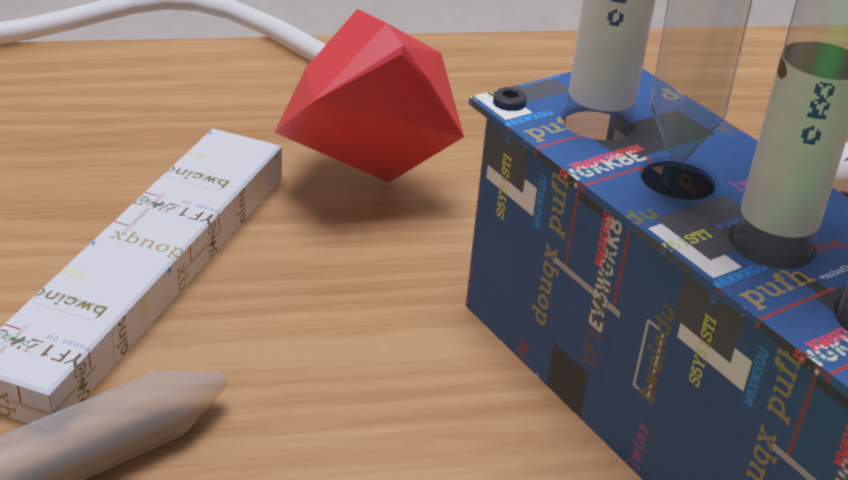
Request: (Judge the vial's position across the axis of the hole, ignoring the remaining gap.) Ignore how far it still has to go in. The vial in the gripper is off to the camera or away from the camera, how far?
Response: To the camera, 1.6 mm.

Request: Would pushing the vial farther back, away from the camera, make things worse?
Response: No

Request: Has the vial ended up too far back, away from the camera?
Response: No

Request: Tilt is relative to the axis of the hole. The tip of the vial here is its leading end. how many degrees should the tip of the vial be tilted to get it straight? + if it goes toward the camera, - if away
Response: +13°

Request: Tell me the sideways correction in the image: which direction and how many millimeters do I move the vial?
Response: Right, 0.9 mm

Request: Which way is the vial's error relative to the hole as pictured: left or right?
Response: Left
